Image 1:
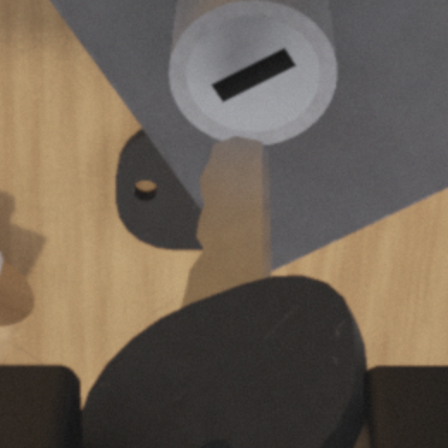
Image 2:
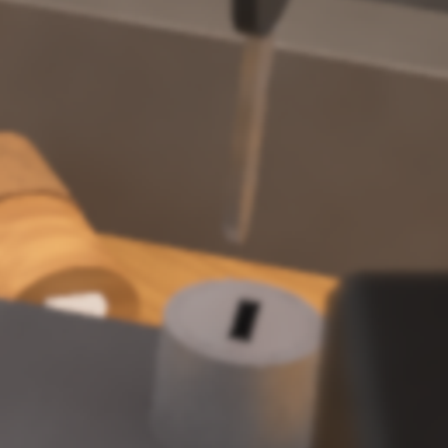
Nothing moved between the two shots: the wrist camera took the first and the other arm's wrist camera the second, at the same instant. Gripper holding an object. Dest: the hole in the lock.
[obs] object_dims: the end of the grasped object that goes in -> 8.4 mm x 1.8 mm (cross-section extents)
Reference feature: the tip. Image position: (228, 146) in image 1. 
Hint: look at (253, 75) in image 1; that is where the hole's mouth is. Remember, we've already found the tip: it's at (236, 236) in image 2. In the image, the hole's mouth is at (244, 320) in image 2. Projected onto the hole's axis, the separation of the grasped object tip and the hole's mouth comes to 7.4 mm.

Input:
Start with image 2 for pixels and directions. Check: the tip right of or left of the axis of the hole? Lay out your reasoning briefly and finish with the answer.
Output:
Tip at (236, 236), hole at (244, 320)
Gap along the axis ≈ 7.4 mm
Pushed straight in, it lands at (229, 297)
Its miss has a component of 18.1 px left
Scale that way ≈ 8.95 px/mm
Offset = 18.1 / 8.95 = 2.0 mm
So: left

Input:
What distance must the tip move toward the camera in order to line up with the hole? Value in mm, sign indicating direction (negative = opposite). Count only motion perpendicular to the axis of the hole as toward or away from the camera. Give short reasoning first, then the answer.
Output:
Image 2: tip at (236, 236), hole at (244, 320)
Image 1: tip at (228, 146), hole at (253, 75)
Let g be the gap along the axis, d the offset away from image 2's camera, and s the offset to the right in image 2
s ≈ -2.0 mm
In image 2 it looks 8.7 mm out along the axis: 0.87 g + 0.48 d = 8.7
In image 1 it looks -2.7 mm across the axis (right is positive): -0.82 d - 0.57 s = -2.7
Solving: g = 7.4 mm, d = 4.7 mm
So: 4.7

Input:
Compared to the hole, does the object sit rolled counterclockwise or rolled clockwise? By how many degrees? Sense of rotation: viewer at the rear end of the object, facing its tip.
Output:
clockwise, 6°
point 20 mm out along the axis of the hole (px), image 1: (253, 180)
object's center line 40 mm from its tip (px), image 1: (219, 428)
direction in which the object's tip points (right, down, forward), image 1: [-0.07, -0.44, 0.90]
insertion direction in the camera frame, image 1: [-0.07, -0.44, 0.90]
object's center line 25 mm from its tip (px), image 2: (262, 26)
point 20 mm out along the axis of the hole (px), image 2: (265, 152)
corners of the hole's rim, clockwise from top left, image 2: (239, 298), (262, 302), (250, 343), (226, 339)
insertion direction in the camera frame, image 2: [-0.12, 0.97, 0.21]
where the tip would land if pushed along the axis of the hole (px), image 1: (229, 109)

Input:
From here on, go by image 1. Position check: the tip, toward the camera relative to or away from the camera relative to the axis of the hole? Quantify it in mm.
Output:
away, 4.4 mm
